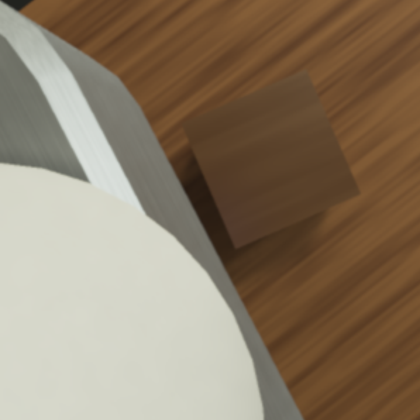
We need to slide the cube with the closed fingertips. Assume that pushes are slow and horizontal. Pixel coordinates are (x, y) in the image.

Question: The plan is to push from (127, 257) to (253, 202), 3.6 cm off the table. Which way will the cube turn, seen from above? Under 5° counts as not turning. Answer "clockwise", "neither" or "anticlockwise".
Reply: anticlockwise
